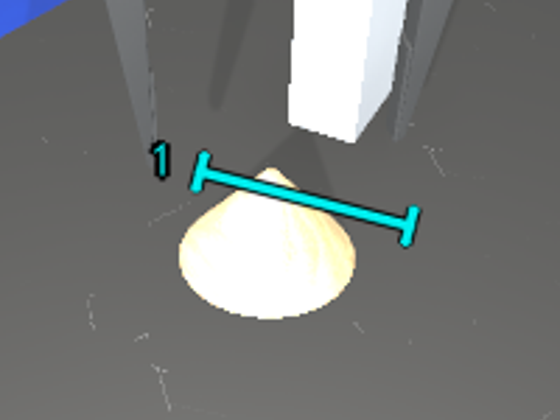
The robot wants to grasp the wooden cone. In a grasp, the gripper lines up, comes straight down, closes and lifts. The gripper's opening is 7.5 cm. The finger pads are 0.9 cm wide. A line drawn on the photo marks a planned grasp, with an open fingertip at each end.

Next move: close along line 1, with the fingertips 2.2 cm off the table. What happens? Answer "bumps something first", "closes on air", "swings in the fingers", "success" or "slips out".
slips out
